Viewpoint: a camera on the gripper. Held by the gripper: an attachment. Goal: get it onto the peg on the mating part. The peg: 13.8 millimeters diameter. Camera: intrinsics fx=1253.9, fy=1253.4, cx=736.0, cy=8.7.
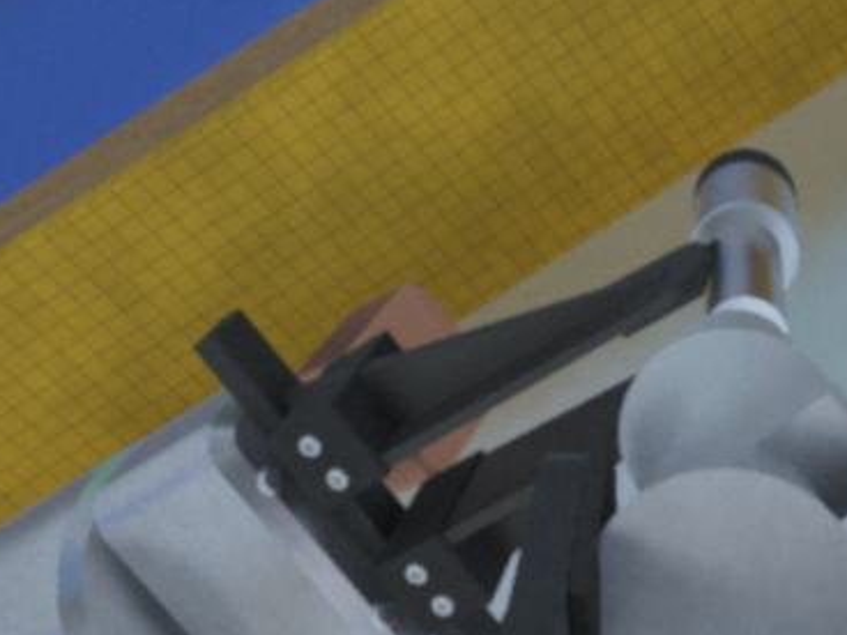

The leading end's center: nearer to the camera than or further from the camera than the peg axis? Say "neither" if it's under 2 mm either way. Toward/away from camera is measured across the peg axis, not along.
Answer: Nearer
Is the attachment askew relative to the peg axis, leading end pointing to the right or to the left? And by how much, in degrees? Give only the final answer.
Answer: Right, 0.6°
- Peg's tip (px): (744, 336)
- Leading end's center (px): (734, 368)
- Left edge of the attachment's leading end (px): (670, 367)
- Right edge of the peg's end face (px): (787, 337)
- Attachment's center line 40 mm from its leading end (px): (727, 542)
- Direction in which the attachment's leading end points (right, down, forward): [0.02, -0.19, 0.98]
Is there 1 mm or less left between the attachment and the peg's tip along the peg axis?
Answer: No
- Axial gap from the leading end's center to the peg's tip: 26 mm
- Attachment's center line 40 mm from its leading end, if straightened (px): (731, 544)
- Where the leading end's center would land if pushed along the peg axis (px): (736, 291)
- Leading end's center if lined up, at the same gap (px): (744, 420)
